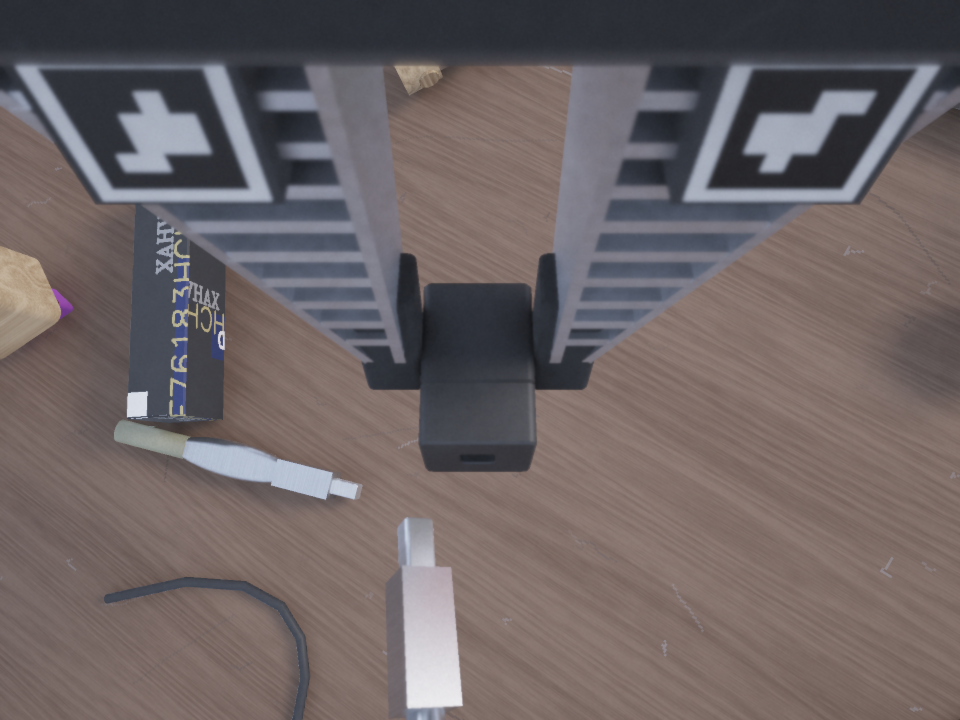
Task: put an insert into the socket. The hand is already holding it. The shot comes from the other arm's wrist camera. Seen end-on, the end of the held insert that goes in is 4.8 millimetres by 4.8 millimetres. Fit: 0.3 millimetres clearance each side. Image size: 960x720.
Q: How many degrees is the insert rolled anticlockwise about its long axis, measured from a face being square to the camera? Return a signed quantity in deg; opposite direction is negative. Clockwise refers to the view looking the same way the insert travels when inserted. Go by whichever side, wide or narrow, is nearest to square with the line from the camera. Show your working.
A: Across its tip, its midline runs from (400, 522) to (428, 524)
Square to the camera, that would run from (400, 524) to (429, 522)
So it's rolled about 20° clockwise
Final answer: -20
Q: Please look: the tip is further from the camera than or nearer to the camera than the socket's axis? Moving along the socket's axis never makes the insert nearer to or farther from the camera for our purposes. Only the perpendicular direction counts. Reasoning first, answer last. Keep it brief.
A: Tip at (414, 523), socket at (477, 459)
Gap along the axis ≈ 8.8 mm
Pushed straight in, it lands at (416, 470)
Its miss has a component of 11.7 px further from the camera
Scale that way ≈ 1.52 px/mm
Offset = 11.7 / 1.52 = 7.7 mm
Final answer: Further
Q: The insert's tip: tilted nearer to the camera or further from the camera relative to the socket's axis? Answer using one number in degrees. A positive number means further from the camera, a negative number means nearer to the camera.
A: 12
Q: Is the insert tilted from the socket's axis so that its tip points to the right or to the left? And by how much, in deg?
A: 5° left
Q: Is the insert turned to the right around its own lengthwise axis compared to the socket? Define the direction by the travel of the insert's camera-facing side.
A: Yes
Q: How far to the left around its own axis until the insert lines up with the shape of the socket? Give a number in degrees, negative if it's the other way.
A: 24
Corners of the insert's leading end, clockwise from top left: (405, 516), (433, 518), (423, 529), (396, 528)
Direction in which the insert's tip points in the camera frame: [-0.10, -0.82, 0.57]
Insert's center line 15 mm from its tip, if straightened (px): (411, 622)
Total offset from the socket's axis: 12.4 mm
